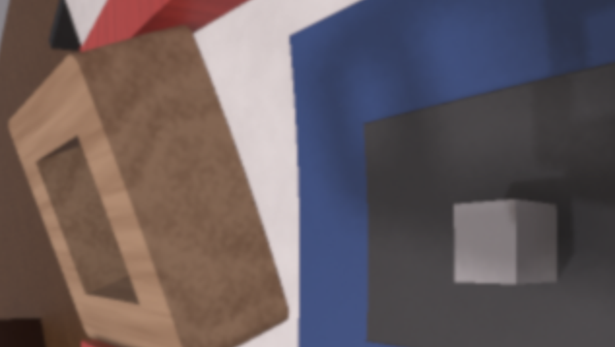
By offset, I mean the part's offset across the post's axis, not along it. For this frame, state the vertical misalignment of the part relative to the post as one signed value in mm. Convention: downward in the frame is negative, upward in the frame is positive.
+7 mm
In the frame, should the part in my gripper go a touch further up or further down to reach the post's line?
down
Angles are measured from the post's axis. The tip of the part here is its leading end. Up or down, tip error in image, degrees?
Up 21°
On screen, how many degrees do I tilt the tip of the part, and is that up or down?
21°, down
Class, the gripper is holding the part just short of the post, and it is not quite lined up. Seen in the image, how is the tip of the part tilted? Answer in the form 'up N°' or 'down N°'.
up 21°
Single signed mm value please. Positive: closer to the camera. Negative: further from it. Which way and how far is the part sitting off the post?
1
